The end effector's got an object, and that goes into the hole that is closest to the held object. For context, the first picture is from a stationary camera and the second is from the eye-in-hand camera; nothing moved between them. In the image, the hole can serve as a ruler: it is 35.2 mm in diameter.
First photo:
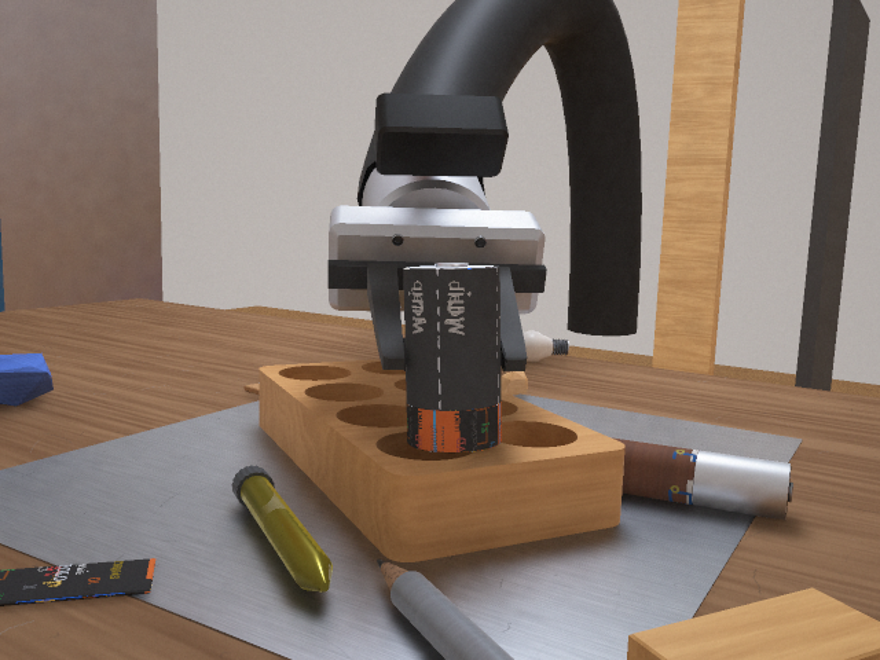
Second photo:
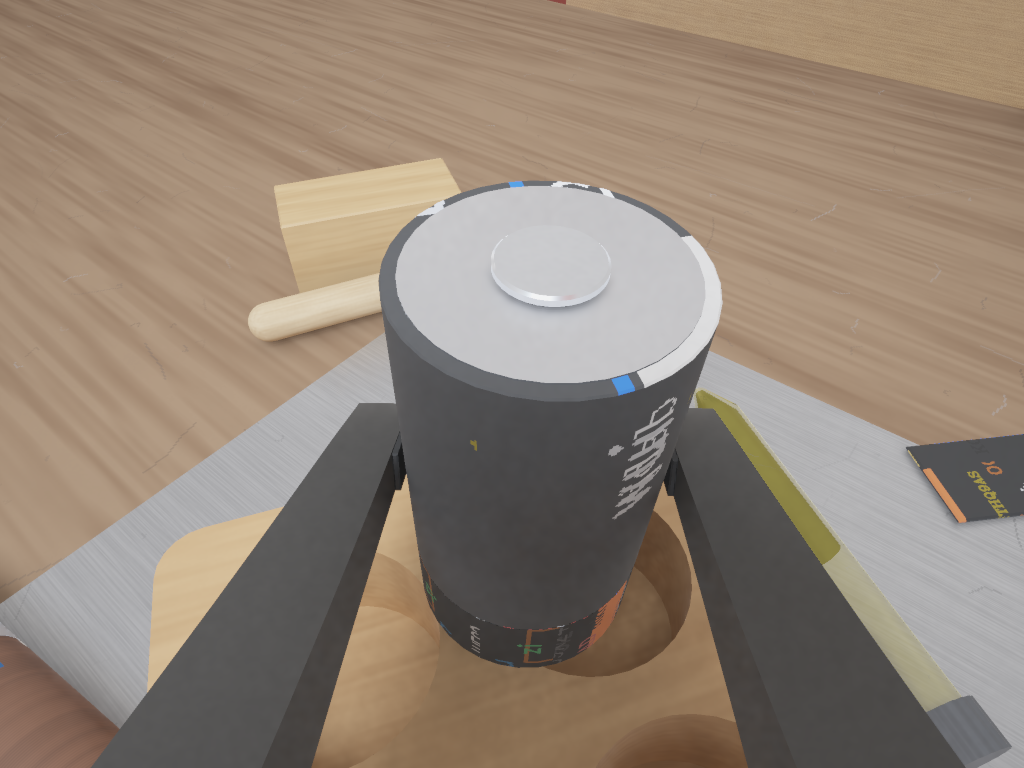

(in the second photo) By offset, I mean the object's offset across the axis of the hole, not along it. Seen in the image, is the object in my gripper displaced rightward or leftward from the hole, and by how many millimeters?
Leftward, 9.8 mm
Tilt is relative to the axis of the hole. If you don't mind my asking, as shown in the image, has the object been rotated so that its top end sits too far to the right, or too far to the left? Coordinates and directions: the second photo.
Its top end sits 3° too far to the right.
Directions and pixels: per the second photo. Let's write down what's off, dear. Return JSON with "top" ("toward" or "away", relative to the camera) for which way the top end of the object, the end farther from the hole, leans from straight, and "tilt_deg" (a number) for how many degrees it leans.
{"top": "toward", "tilt_deg": 3}
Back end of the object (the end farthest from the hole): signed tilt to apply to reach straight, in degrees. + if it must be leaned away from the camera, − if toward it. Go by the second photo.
3°
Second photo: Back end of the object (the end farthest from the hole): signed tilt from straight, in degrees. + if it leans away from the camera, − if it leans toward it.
-3°
